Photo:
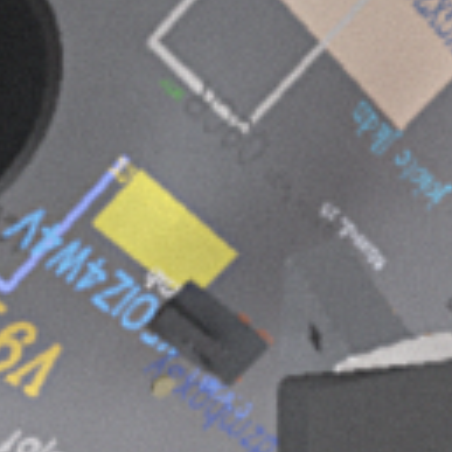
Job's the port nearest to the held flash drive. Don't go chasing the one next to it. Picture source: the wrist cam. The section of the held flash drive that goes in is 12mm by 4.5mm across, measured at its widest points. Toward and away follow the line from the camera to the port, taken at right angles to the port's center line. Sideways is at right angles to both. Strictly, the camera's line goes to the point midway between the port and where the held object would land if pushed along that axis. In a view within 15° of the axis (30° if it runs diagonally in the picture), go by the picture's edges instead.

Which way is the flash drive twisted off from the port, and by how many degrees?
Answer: Clockwise, 34°
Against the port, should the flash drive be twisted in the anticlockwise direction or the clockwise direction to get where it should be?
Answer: anticlockwise
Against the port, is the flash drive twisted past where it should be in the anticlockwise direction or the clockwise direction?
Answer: clockwise
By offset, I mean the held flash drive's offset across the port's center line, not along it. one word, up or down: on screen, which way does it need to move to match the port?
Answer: down
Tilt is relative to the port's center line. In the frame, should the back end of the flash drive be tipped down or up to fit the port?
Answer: up
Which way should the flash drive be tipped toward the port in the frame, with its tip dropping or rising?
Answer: dropping
